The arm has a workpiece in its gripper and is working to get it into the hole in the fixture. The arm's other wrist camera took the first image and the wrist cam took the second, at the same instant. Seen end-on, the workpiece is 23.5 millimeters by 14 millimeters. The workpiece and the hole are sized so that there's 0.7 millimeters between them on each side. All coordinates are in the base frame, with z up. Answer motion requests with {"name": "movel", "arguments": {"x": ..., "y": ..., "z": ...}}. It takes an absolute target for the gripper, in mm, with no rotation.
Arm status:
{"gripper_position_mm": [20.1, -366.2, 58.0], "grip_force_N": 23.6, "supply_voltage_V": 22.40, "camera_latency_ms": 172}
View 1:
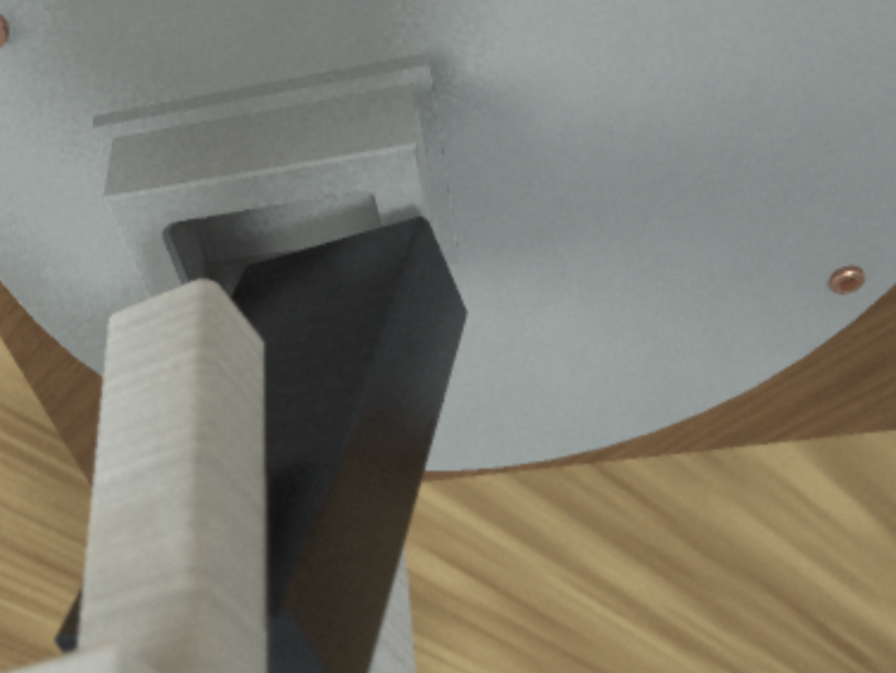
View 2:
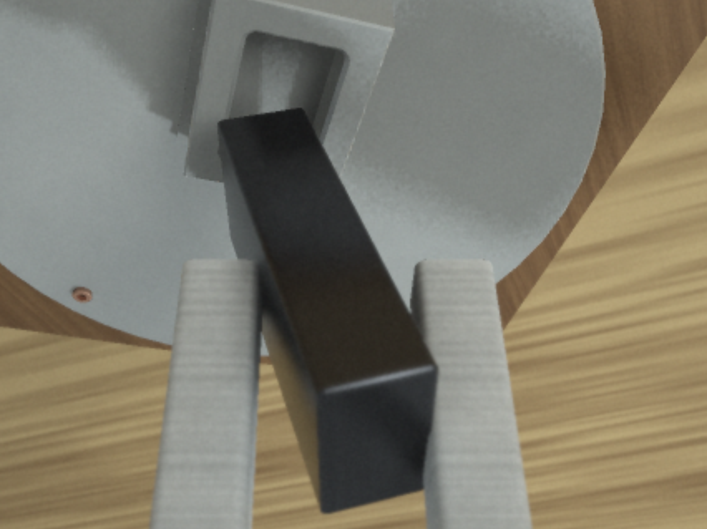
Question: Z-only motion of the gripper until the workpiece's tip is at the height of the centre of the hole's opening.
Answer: {"name": "movel", "arguments": {"x": 20.1, "y": -366.2, "z": 51.5}}

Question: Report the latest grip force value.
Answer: 23.6 N

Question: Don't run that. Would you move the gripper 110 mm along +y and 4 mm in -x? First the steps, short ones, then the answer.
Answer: Now at [20.1, -366.2, 58.0]
Move by [-4.0, 110.0, 0.0]
x: 20.1 - 4.0 = 16.1
y: -366.2 + 110.0 = -256.2
z: 58.0 + 0.0 = 58.0
Answer: {"name": "movel", "arguments": {"x": 16.1, "y": -256.2, "z": 58.0}}
